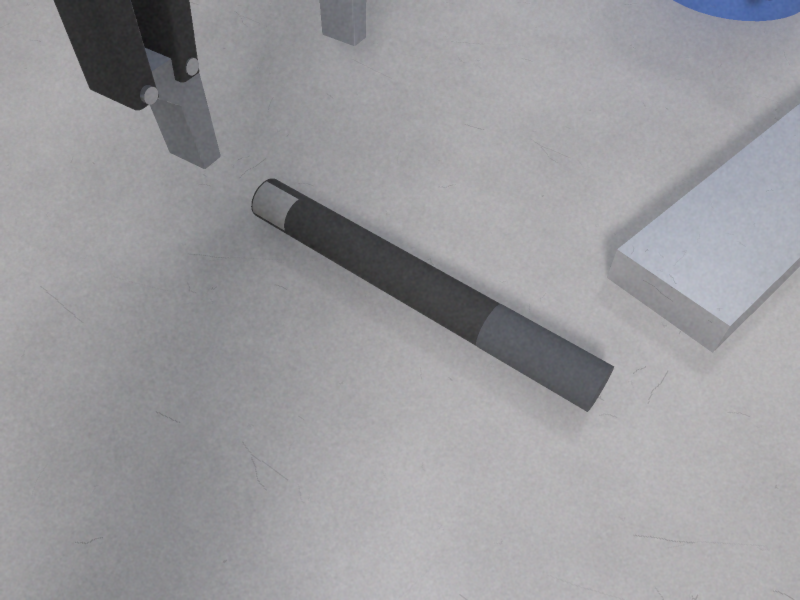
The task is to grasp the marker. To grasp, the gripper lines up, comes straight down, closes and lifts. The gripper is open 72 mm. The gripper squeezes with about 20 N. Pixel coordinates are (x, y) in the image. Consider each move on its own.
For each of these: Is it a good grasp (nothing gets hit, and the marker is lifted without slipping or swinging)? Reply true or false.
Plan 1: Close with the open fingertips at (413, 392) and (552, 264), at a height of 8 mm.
true
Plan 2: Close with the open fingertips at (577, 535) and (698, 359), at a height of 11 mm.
false
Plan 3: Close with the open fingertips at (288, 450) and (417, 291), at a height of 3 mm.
false
